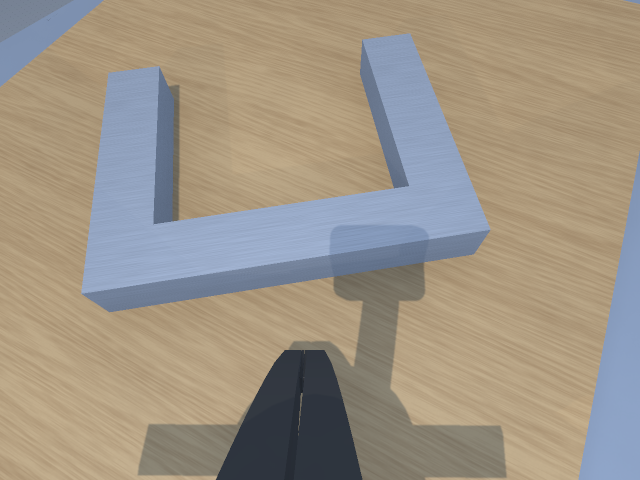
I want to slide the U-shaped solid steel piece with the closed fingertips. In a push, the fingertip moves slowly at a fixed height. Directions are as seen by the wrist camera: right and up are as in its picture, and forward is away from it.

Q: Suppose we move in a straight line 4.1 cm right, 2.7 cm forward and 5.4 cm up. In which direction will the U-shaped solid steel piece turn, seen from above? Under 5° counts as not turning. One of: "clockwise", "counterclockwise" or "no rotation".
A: counterclockwise

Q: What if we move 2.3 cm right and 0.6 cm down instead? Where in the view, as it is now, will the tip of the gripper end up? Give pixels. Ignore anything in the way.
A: [369, 372]
